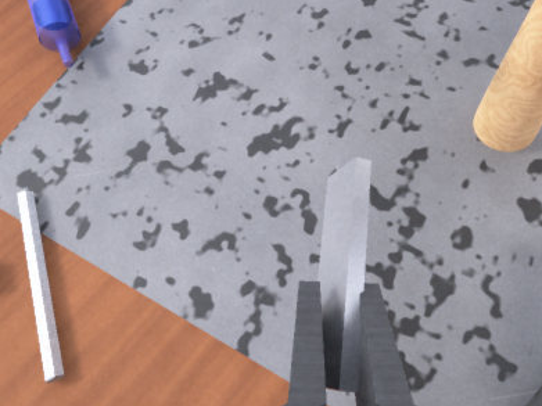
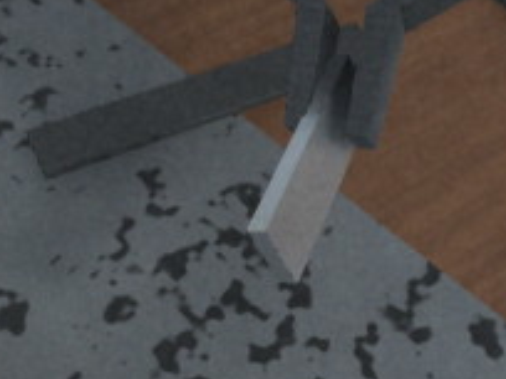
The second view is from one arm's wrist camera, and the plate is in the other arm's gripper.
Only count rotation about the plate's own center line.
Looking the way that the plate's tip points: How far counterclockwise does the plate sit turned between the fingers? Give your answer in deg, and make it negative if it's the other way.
-19

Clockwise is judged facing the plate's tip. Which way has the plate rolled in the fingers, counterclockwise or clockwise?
Counterclockwise

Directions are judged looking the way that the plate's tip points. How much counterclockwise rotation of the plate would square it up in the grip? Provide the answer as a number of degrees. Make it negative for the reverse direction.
19
